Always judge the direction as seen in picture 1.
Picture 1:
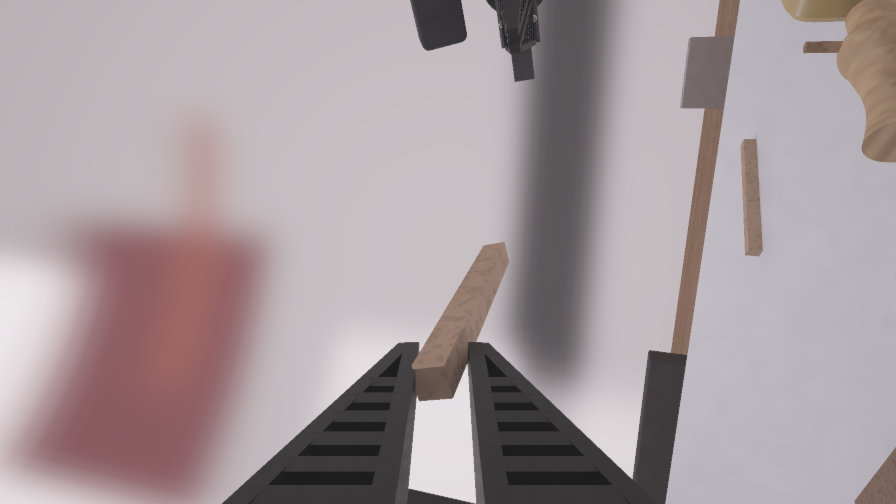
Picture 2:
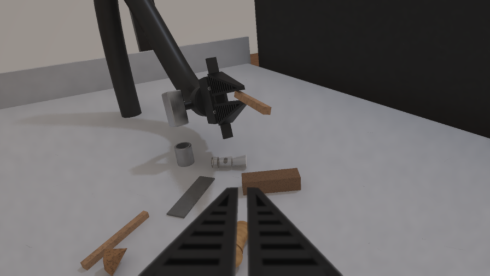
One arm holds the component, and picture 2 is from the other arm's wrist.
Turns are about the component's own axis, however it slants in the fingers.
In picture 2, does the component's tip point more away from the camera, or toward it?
toward
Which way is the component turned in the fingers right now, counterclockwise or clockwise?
counterclockwise
